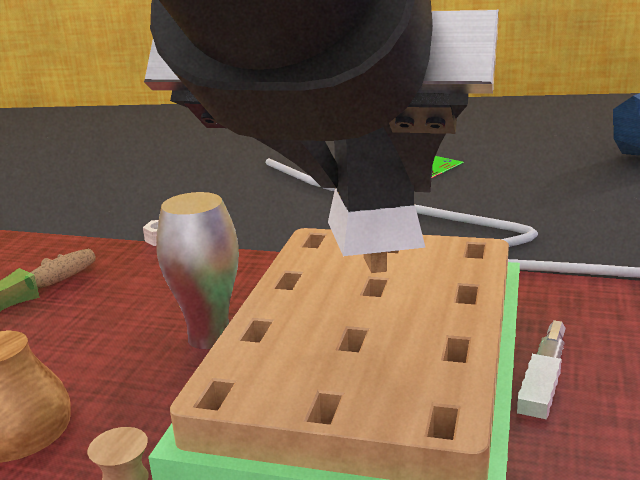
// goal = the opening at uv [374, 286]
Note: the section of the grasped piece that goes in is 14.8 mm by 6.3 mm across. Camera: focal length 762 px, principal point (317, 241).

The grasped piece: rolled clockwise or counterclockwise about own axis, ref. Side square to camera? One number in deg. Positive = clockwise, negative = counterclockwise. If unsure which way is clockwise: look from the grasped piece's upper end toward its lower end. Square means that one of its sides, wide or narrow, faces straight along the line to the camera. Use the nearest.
-12
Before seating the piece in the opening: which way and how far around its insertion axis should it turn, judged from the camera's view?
clockwise 24°
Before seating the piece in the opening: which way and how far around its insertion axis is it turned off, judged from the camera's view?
counterclockwise 24°
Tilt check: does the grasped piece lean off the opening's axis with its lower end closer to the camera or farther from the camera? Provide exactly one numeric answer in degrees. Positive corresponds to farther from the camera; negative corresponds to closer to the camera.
-1
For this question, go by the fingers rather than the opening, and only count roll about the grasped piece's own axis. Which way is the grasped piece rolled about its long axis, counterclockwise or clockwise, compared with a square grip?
Counterclockwise
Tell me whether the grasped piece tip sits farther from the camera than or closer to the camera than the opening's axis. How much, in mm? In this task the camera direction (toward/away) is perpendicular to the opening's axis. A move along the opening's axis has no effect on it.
35.5 mm closer
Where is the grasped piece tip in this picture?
(375, 265)
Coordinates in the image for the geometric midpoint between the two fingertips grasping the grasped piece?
(376, 180)
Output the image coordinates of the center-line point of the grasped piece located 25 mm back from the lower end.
(373, 205)
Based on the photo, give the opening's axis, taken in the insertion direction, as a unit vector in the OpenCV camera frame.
[0.06, 0.91, 0.41]
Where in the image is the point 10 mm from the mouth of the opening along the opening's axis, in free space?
(374, 266)
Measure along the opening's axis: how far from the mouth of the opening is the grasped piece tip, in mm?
28.4 mm
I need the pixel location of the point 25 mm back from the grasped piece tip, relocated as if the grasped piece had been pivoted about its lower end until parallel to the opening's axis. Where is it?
(373, 205)
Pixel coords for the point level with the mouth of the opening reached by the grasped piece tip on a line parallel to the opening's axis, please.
(376, 327)
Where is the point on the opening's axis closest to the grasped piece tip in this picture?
(373, 228)
